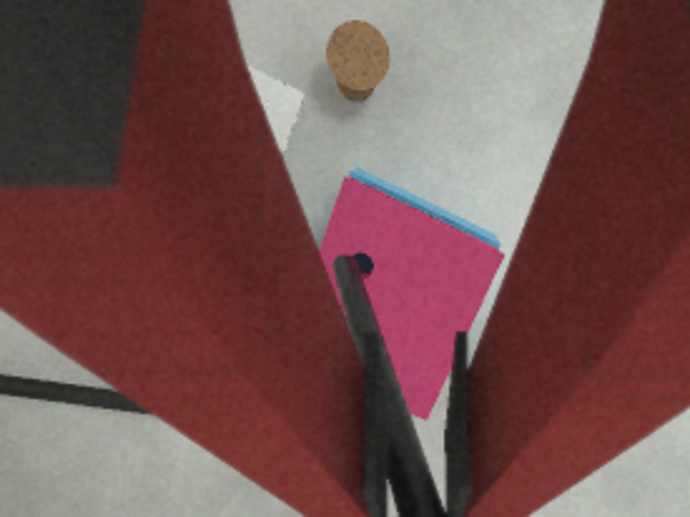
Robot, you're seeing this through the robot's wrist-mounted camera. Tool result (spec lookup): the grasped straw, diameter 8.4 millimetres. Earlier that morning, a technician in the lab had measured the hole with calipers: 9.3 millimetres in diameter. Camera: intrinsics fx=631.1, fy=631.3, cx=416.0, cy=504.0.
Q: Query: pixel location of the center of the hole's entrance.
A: [360, 266]
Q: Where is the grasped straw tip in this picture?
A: [345, 266]
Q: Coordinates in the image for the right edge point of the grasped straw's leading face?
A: [357, 266]
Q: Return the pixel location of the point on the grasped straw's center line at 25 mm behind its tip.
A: [354, 295]
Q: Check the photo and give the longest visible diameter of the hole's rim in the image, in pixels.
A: 27
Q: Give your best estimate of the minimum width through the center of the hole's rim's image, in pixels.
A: 25
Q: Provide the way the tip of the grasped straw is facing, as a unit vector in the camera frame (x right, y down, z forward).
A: [-0.19, -0.63, 0.75]
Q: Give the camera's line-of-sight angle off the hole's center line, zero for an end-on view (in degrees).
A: 8
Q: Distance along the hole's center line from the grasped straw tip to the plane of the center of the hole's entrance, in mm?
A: Can't tell exactly from nearly end-on: roughly 9 to 35 mm. A look from the side would settle it.
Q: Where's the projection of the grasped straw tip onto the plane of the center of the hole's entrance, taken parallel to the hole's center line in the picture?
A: [351, 259]
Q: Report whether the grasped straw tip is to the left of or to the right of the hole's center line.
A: left
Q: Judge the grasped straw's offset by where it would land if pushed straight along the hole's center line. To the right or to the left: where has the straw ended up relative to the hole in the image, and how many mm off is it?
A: To the left, 3.4 mm
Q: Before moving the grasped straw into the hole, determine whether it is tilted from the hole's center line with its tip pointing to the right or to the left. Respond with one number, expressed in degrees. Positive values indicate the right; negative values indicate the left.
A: -11
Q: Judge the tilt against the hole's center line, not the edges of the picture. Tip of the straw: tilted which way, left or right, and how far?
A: 11° to the left
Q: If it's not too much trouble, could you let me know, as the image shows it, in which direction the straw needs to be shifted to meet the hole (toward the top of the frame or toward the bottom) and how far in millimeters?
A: Toward the bottom of the frame, 2.2 mm
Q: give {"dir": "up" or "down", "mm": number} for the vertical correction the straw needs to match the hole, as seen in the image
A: {"dir": "down", "mm": 2.2}
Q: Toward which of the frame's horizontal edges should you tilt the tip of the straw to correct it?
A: Toward the bottom edge
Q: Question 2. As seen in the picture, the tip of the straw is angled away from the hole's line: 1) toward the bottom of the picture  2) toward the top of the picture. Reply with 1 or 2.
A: 2
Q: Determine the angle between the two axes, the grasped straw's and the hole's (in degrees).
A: 17
